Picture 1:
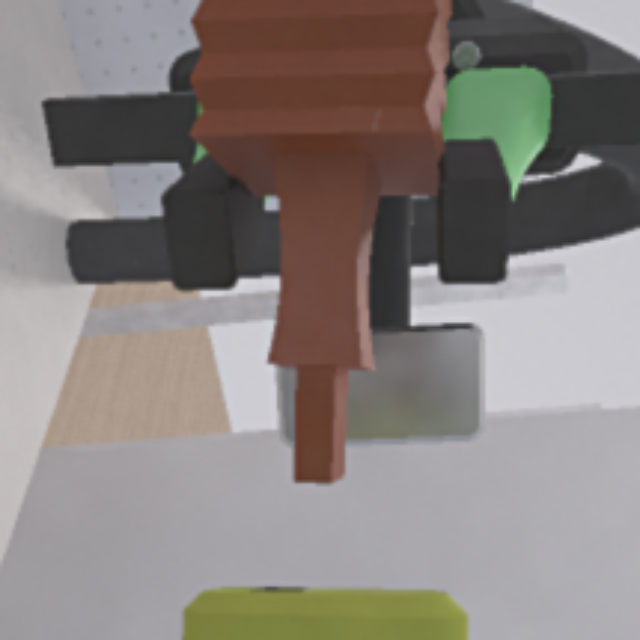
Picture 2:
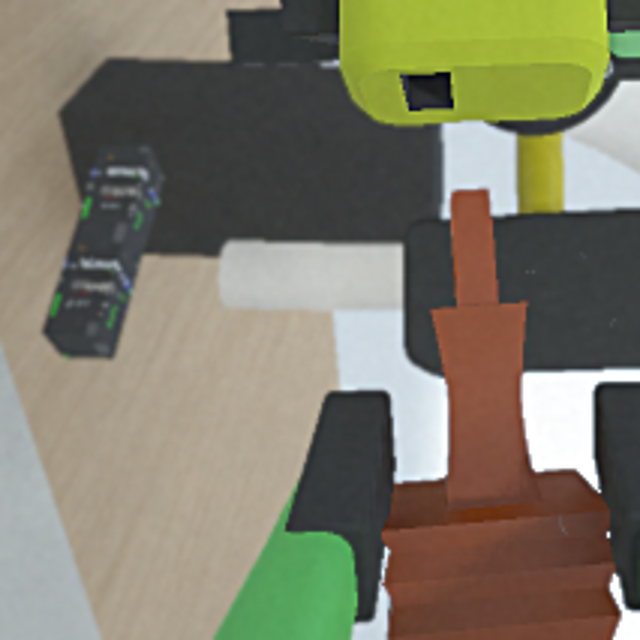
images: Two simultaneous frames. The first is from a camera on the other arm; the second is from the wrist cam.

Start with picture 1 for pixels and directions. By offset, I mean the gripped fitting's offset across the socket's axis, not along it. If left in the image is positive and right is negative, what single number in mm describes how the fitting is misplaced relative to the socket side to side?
-4.3 mm
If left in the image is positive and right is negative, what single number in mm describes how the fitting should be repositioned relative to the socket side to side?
+4.3 mm
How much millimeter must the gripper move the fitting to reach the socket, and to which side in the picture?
4.3 mm to the left
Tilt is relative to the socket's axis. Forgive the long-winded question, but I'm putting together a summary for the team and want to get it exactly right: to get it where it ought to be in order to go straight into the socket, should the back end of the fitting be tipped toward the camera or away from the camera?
Away
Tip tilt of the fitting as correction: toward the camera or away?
As correction, the tip should be tilted 9° toward the camera.
